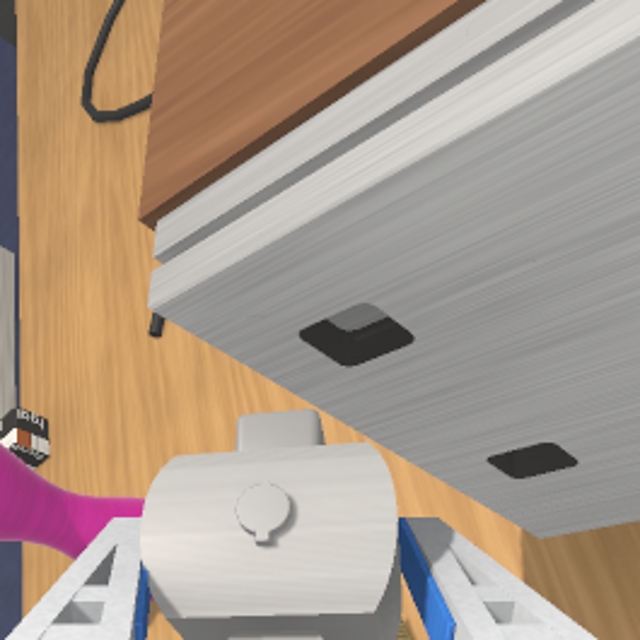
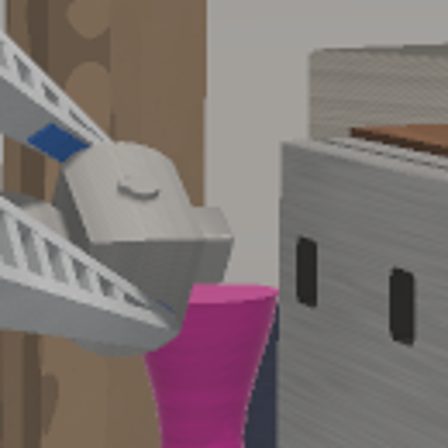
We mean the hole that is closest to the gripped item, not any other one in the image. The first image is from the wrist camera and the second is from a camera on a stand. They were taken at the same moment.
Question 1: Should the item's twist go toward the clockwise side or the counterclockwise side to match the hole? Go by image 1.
counterclockwise

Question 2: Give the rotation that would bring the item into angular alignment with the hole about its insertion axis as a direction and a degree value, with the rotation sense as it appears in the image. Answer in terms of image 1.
anticlockwise 32 deg

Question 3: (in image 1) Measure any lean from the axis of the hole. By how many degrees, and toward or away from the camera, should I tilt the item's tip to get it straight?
4 degrees, toward the camera.

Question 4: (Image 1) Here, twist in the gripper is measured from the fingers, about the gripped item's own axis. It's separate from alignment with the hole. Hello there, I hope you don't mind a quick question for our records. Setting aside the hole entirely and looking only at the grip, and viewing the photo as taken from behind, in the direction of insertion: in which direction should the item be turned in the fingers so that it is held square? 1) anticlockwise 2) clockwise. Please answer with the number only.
2

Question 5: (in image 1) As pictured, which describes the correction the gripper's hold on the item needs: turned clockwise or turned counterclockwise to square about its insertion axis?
It needs to be turned clockwise.

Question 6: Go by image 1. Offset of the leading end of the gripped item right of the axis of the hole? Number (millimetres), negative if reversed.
-9

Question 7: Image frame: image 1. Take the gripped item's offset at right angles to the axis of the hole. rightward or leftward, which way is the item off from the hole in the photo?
leftward

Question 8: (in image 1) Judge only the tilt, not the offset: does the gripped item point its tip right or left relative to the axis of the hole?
Left

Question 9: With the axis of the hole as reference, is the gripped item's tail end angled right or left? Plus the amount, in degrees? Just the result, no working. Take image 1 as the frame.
Right, 2°

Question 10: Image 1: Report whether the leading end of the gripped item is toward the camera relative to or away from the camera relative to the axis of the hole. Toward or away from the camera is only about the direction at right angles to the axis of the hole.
Away

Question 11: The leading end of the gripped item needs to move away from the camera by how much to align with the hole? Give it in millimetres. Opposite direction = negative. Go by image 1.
-1
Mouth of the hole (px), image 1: x=356, y=336
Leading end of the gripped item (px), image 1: x=282, y=431
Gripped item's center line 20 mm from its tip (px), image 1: x=281, y=579
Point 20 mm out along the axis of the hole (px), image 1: x=355, y=479
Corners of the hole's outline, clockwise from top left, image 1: x=292, y=333, x=367, y=299, x=420, y=340, x=346, y=369
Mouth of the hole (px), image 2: x=307, y=272
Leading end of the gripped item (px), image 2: x=220, y=244
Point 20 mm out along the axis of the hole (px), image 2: x=193, y=279
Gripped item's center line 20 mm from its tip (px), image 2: x=107, y=248
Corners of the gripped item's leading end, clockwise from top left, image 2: x=219, y=205, x=234, y=239, x=221, y=284, x=206, y=249
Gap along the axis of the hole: 13 mm
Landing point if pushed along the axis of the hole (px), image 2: x=293, y=240
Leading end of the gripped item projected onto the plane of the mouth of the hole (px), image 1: x=286, y=342

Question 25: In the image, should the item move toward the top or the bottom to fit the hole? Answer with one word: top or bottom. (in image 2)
bottom

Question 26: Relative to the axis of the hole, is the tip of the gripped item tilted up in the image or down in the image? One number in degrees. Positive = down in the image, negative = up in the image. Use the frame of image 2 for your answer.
1
